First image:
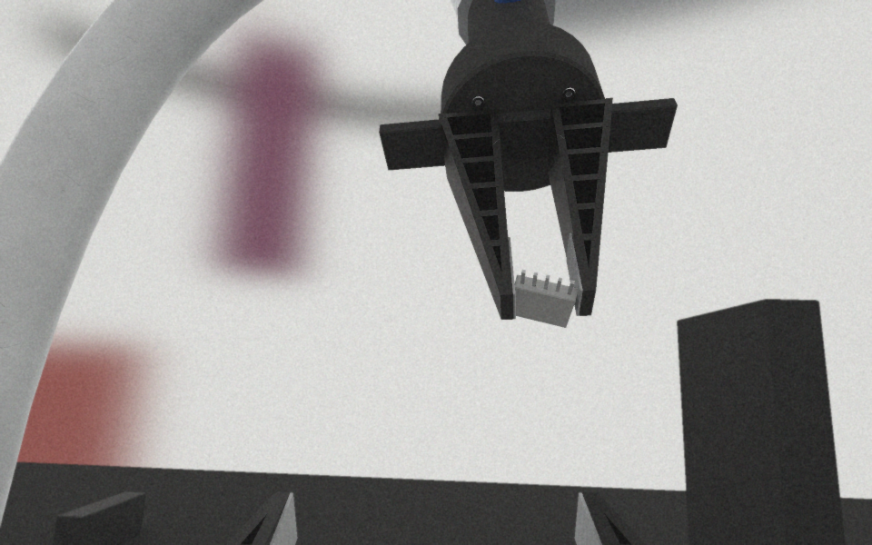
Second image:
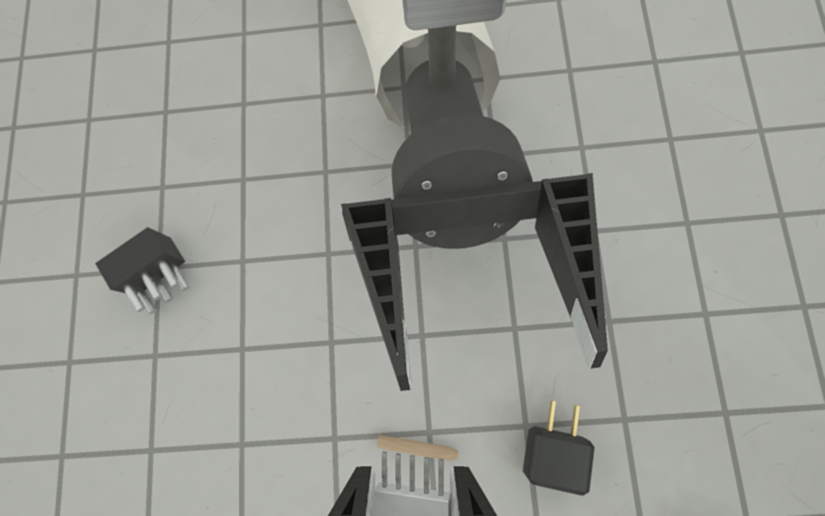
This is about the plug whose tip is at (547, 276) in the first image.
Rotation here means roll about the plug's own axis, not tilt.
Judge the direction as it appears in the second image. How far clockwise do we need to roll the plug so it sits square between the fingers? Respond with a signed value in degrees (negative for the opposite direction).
-17
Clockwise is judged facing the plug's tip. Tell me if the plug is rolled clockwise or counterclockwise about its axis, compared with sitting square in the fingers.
clockwise
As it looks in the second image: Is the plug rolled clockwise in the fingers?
yes
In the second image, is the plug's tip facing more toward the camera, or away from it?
toward
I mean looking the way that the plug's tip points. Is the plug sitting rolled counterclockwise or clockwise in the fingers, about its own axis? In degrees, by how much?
17° counterclockwise
